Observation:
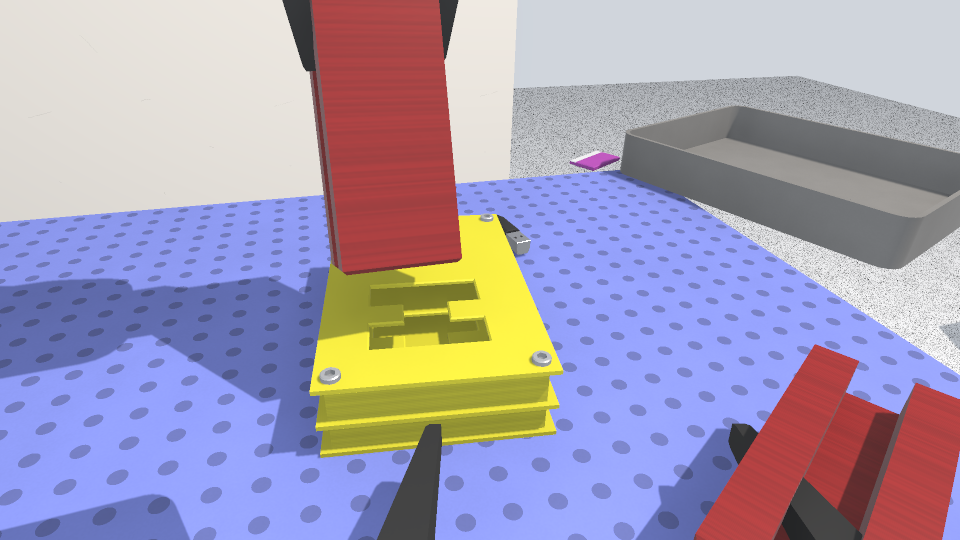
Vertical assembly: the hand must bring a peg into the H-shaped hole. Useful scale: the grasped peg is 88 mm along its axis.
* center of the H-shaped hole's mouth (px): (426, 310)
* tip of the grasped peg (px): (393, 264)
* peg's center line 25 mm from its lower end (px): (385, 189)
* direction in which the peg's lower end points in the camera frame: [0.09, 0.99, 0.11]
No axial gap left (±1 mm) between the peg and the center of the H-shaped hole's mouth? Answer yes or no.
no
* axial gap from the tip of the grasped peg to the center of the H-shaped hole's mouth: 19 mm
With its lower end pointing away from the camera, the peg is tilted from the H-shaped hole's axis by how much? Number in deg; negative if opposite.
-23.6
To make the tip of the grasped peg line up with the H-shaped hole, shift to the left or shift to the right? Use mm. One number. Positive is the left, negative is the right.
-10
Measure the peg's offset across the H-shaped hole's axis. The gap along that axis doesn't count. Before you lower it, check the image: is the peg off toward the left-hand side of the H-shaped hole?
Yes
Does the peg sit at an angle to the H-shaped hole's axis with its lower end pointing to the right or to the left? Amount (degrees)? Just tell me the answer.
2.8° right
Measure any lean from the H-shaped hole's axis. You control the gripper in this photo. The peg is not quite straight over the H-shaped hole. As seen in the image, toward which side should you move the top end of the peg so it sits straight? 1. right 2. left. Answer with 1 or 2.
1
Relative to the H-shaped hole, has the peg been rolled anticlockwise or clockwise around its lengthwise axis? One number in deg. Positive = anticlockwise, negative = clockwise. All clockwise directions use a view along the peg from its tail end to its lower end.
11.8
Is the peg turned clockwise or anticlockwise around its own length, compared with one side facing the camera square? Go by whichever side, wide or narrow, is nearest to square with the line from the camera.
anticlockwise
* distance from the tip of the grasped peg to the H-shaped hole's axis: 10 mm
